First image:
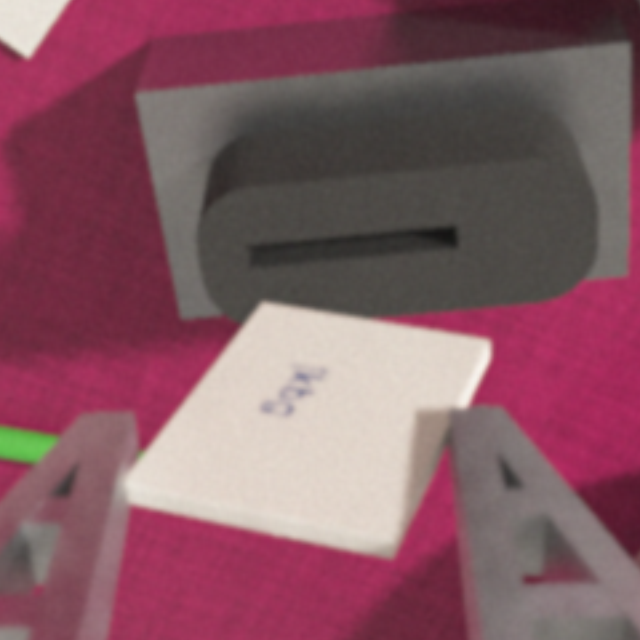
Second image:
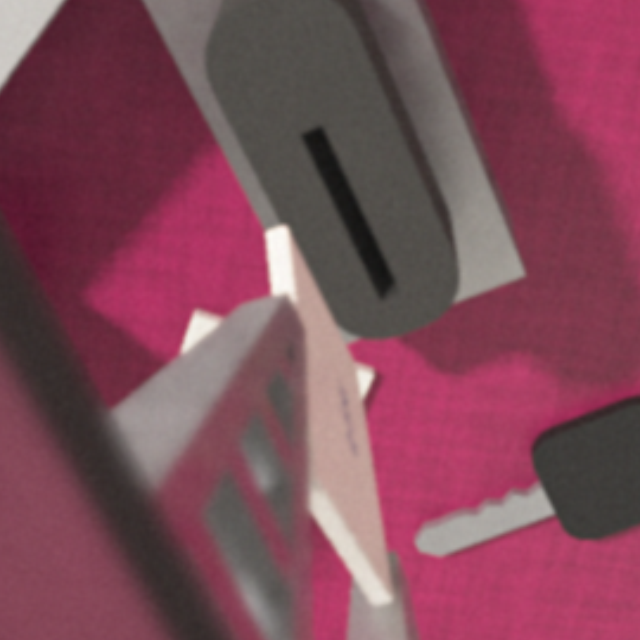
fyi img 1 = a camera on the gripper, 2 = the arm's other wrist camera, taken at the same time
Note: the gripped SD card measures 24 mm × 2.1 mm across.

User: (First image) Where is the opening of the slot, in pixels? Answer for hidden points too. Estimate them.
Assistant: (352, 247)
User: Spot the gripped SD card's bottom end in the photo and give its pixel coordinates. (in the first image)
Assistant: (374, 329)
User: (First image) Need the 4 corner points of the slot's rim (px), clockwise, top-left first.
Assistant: (245, 245), (457, 225), (458, 248), (249, 268)
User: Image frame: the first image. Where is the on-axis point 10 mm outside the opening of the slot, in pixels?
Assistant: (353, 288)
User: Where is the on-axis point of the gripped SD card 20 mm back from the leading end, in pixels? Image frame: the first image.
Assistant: (304, 440)
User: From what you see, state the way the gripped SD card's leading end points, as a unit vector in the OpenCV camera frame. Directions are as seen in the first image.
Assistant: [0.31, -0.55, 0.77]
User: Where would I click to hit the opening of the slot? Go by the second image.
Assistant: (352, 217)
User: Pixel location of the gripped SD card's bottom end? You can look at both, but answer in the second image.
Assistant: (314, 303)
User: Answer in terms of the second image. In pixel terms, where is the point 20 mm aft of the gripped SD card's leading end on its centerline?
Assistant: (334, 447)
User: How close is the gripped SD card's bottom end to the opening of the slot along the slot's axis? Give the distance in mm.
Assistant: 25 mm
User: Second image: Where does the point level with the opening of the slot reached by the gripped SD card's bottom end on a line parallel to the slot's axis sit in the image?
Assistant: (321, 211)
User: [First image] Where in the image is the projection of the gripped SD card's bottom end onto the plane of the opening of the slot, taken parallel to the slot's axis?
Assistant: (368, 220)
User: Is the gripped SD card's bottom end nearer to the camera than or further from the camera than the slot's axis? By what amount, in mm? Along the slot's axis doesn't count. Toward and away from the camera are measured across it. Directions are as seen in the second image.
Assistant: 1 mm nearer
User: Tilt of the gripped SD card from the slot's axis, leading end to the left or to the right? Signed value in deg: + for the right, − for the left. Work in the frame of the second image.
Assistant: -8
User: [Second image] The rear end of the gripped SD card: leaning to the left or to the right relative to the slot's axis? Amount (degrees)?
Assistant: 8° right
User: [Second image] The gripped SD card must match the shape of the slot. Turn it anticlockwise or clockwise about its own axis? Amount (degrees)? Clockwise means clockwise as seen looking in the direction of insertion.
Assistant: 5° anticlockwise
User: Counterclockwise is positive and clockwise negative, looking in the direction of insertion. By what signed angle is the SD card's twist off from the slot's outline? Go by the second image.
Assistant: -5°
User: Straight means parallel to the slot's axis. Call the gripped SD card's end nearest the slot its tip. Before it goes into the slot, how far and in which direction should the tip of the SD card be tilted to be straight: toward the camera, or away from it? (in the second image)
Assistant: 18° away from the camera
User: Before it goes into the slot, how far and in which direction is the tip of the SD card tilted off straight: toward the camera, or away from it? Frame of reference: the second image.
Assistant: 18° toward the camera
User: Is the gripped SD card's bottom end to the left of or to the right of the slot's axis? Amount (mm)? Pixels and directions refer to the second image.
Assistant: 4 mm left
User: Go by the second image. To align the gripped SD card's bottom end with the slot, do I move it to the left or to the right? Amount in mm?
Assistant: 4 mm right
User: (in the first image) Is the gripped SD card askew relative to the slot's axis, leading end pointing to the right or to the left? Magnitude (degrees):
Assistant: 20° right
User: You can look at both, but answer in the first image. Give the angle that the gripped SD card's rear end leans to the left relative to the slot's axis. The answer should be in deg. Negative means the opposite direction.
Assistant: 20
